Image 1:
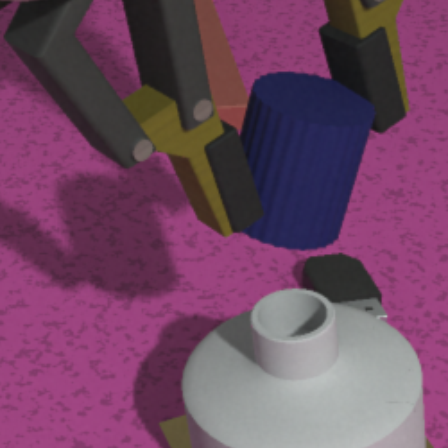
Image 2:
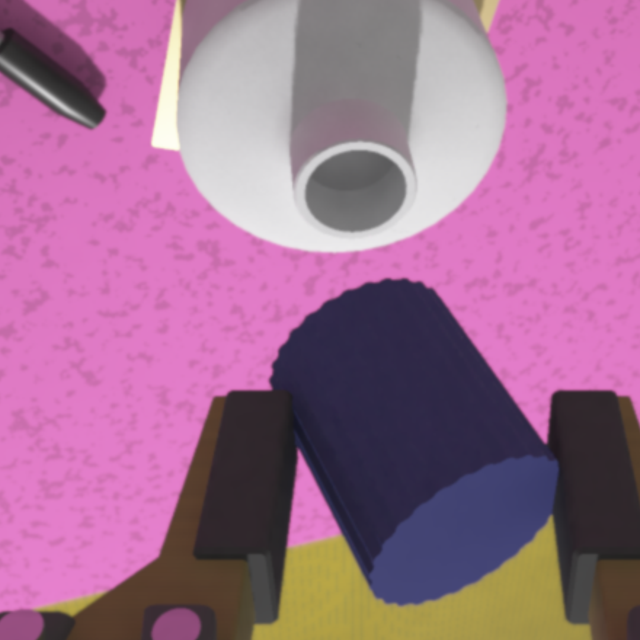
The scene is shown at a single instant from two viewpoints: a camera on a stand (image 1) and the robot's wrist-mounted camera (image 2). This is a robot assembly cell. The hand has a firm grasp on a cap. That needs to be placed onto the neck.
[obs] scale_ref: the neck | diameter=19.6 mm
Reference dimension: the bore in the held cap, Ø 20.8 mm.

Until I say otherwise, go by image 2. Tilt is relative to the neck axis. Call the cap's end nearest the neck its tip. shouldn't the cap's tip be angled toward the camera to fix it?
no
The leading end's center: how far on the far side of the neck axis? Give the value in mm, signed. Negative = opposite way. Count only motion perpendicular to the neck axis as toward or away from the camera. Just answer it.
3
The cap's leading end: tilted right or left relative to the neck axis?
left
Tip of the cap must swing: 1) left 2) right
2
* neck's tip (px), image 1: (292, 314)
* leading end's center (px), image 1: (280, 219)
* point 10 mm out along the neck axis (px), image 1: (288, 280)
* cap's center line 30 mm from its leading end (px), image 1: (313, 98)
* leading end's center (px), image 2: (359, 351)
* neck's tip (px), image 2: (356, 192)
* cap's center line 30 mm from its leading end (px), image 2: (470, 532)
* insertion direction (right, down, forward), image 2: [-0.15, -0.59, 0.79]
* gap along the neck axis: 31 mm
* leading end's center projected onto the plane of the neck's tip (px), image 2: (339, 211)
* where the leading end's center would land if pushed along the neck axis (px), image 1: (292, 326)
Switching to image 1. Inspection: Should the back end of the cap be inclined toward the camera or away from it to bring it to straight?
The back end should be inclined 7° toward the camera.
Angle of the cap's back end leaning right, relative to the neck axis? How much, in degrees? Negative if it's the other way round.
19
